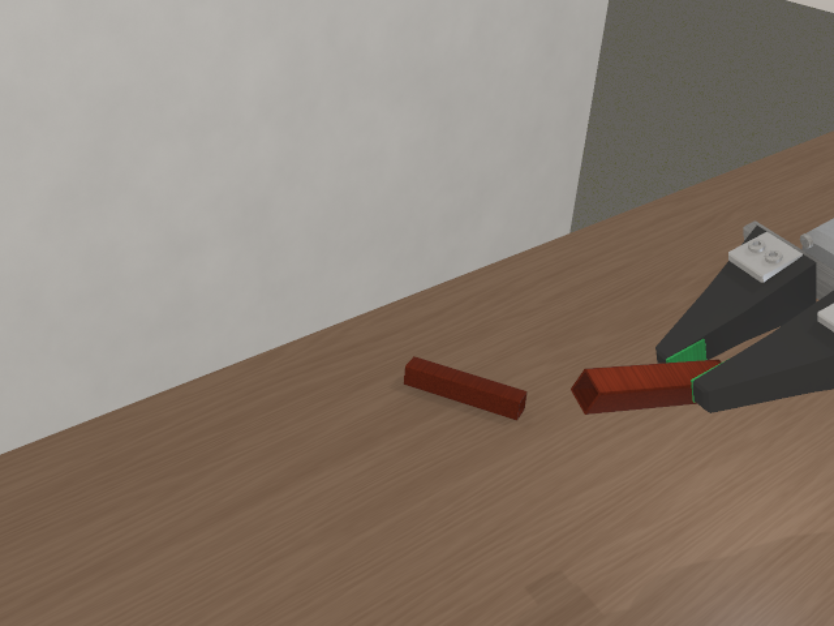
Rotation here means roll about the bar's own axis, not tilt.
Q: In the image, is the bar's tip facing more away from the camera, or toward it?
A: toward

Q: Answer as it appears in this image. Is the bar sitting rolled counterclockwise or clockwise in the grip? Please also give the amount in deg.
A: clockwise, 18°
